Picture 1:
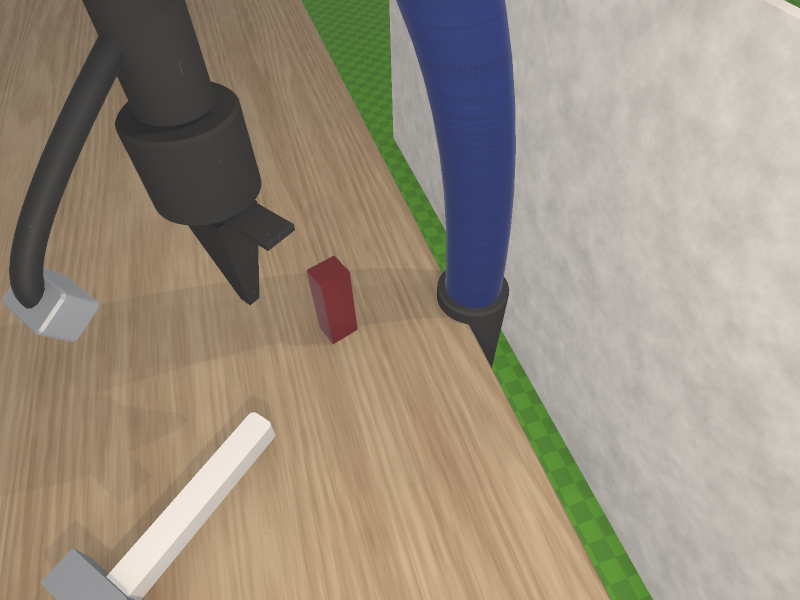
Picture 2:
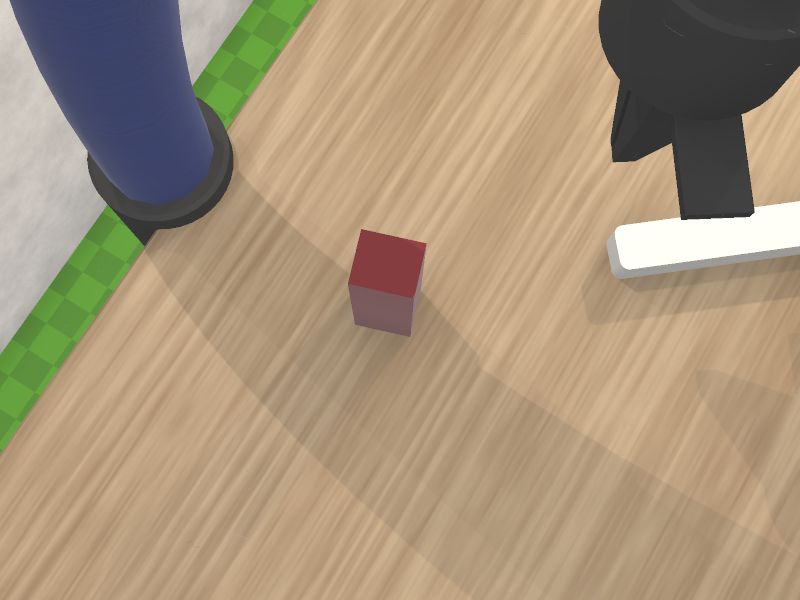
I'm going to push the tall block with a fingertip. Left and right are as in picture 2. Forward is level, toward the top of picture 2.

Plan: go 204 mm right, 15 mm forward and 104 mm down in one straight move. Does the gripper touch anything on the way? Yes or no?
No
